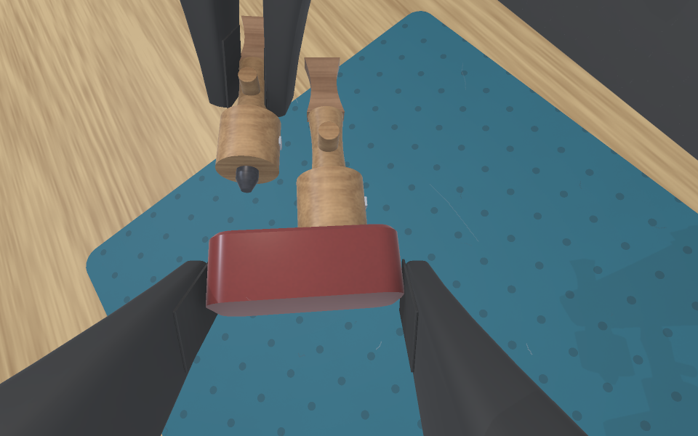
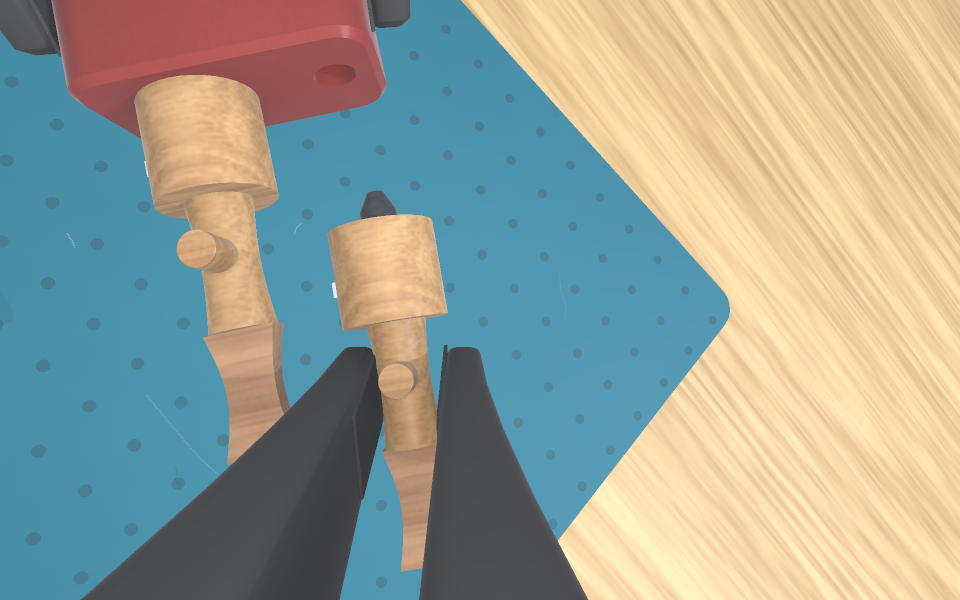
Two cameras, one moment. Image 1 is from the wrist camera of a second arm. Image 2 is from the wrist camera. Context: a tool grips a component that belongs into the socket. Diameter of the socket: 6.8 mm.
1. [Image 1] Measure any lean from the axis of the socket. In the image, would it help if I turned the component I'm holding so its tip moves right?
Yes
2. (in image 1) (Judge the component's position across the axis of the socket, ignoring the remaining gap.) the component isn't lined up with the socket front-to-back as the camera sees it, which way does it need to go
forward, toward the camera
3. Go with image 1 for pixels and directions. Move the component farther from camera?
No
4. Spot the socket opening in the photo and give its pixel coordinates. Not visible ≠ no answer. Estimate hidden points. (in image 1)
(245, 243)
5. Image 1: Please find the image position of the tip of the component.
(246, 190)
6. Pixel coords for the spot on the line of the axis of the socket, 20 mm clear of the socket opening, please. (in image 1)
(246, 171)
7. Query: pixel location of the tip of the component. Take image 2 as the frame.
(375, 193)
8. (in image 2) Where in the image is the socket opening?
(335, 75)
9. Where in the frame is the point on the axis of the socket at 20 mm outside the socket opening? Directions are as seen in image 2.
(361, 196)
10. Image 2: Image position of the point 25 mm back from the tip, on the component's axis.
(398, 337)
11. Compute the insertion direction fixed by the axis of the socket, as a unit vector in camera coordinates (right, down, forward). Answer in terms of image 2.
[-0.22, -0.97, 0.06]
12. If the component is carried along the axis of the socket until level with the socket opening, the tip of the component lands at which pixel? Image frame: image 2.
(354, 94)
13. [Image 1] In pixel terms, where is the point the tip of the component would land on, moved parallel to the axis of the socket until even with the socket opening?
(245, 251)
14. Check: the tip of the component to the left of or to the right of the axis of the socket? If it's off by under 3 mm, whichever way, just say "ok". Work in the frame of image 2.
ok
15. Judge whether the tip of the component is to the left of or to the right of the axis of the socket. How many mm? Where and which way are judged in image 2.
2.3 mm right
